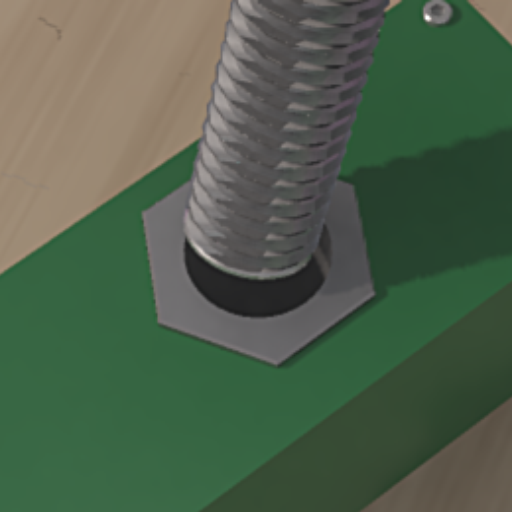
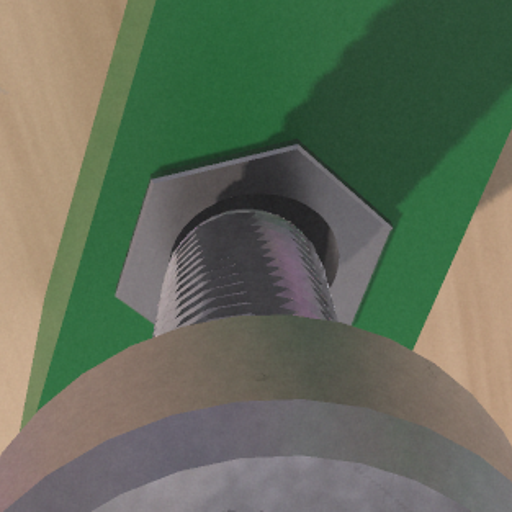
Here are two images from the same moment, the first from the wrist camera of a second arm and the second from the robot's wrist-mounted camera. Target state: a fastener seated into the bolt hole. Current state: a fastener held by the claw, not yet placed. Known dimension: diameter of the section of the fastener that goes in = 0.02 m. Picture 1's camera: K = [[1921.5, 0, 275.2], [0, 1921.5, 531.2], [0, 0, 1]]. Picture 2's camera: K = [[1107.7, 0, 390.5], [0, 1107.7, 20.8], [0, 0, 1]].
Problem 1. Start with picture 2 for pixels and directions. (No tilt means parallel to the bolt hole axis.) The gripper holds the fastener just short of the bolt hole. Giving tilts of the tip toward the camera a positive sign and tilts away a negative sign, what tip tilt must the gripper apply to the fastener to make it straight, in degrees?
+22°
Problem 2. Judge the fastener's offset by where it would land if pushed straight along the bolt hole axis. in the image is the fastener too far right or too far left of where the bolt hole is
too far left
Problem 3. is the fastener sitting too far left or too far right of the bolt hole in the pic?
too far left
